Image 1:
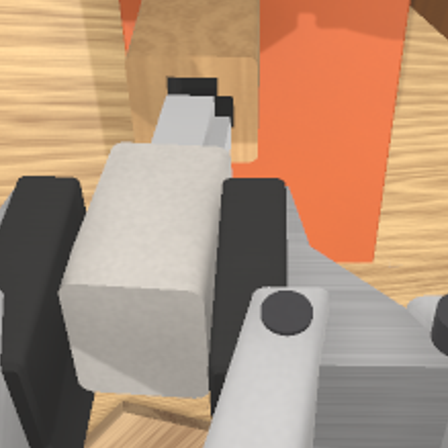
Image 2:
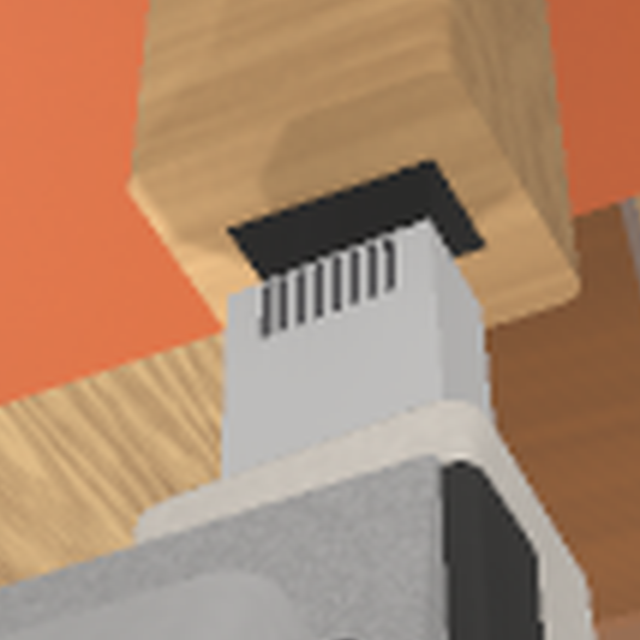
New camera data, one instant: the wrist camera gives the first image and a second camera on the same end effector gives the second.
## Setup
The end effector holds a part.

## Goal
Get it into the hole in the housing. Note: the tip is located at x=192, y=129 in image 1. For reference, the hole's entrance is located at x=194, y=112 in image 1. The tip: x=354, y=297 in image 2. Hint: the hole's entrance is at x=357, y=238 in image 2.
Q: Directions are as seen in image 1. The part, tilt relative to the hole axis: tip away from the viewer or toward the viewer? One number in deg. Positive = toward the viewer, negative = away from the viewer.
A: -2
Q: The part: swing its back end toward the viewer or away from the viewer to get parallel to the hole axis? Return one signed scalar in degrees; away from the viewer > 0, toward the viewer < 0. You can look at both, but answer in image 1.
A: 2
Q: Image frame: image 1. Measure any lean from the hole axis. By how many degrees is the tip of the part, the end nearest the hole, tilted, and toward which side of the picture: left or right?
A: 4° to the right
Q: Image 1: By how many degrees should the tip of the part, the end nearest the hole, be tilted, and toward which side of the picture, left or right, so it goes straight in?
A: 4° to the left
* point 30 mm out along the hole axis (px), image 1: x=173, y=267
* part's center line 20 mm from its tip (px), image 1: x=168, y=223
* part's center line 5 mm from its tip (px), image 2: x=356, y=374
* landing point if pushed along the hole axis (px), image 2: x=353, y=240
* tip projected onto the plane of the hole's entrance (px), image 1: x=194, y=113
